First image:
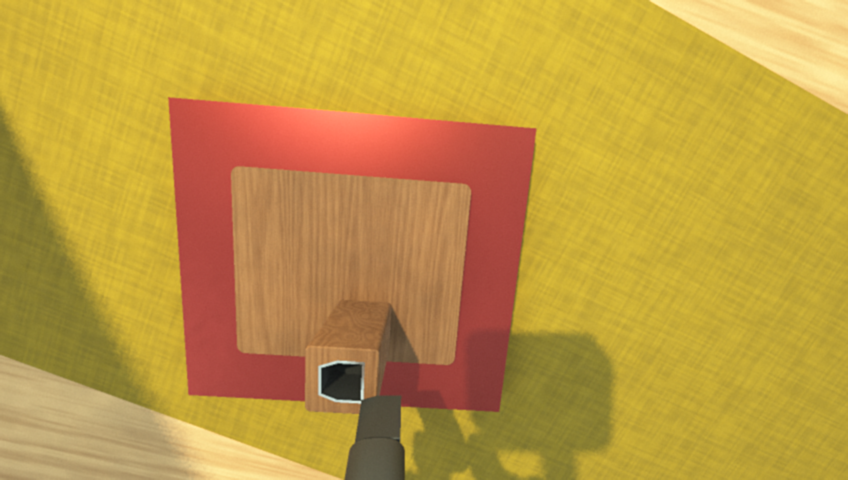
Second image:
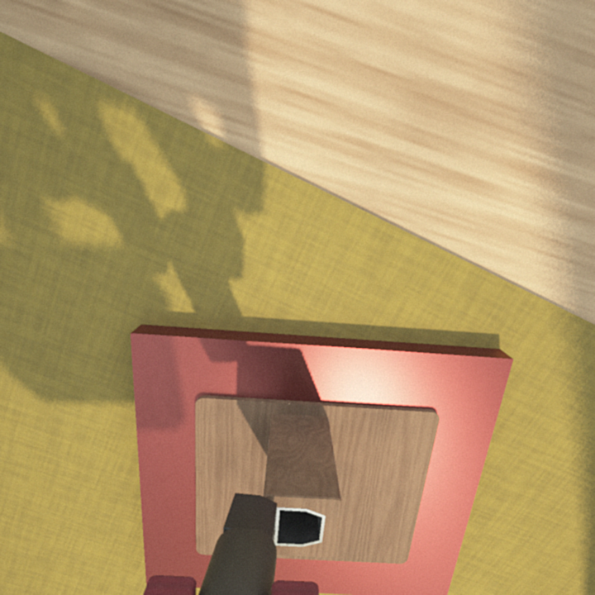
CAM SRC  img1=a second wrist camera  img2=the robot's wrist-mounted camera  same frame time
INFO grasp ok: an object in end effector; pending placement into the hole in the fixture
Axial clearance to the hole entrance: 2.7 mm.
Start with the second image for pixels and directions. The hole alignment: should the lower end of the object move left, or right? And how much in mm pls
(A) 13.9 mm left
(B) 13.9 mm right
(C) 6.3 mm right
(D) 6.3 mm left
B

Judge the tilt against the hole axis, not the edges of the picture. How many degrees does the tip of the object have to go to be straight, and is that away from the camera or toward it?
12°, toward the camera

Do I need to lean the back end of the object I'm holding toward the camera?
No.

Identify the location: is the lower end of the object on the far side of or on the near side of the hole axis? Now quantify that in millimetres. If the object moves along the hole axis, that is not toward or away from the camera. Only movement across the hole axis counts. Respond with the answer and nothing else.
near side, 7.8 mm

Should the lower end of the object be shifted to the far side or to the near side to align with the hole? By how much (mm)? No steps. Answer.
far side, 7.8 mm
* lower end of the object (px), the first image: (381, 409)
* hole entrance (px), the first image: (341, 381)
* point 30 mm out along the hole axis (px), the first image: (309, 460)
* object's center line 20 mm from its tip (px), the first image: (375, 473)
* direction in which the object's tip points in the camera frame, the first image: [-0.07, -0.38, 0.92]
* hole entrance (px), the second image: (299, 527)
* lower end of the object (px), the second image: (255, 514)
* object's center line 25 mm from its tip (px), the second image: (237, 590)
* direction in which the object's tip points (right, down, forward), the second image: [0.04, -0.08, 1.00]
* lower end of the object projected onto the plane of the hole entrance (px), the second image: (256, 507)
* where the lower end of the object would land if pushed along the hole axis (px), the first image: (382, 403)
